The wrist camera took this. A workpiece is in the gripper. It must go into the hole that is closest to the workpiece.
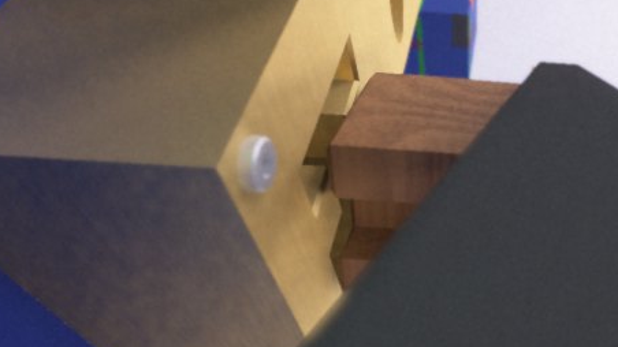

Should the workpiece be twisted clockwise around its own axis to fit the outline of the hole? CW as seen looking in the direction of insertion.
no
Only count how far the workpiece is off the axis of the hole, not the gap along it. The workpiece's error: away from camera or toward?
Away from the camera.
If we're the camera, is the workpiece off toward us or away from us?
away from us
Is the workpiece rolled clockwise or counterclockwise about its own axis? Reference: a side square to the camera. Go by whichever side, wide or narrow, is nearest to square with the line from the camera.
counterclockwise
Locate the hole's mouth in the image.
(345, 162)
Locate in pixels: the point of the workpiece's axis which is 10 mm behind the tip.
(408, 183)
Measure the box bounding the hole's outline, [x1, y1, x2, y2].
[303, 50, 373, 273]
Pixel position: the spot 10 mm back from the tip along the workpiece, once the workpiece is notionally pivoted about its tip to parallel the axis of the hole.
(408, 183)
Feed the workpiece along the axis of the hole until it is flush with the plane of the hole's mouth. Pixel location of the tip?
(349, 179)
